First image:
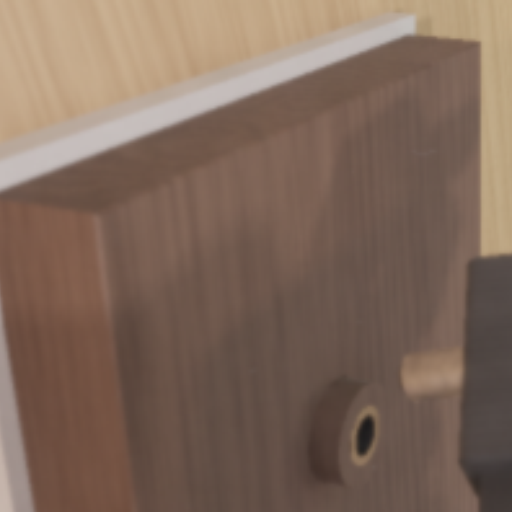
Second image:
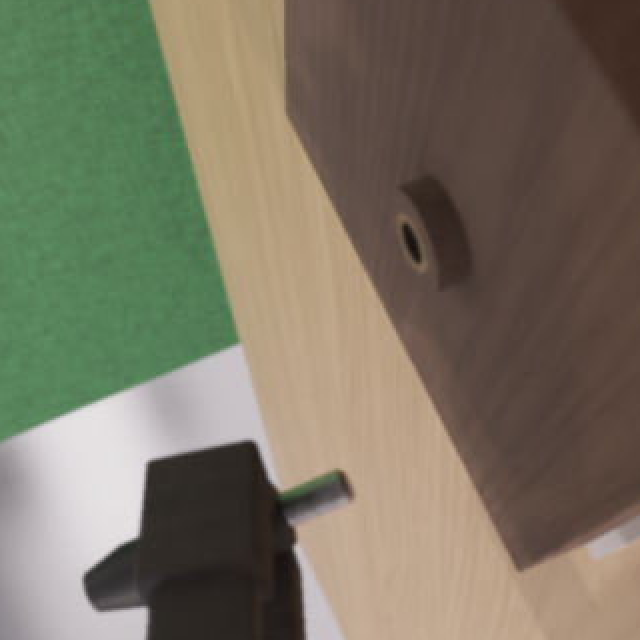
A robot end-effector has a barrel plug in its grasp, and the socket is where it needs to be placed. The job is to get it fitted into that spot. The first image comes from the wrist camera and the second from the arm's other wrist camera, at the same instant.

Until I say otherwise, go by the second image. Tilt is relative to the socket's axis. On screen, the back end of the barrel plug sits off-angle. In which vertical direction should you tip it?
Up
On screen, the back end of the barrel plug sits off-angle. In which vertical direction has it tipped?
Down
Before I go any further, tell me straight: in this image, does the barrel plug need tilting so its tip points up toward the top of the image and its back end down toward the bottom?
No
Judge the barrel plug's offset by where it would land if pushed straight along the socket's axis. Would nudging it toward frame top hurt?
No
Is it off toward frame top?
No
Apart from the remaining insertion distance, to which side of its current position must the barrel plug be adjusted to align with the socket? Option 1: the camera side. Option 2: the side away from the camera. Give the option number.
1
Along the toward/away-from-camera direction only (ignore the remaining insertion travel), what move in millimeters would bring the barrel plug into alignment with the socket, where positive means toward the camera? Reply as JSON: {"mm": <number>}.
{"mm": 15}
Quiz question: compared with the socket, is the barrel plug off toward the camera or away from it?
Away from it
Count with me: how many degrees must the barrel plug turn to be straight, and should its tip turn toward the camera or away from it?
17 degrees, away from the camera.
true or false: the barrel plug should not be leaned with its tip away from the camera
false
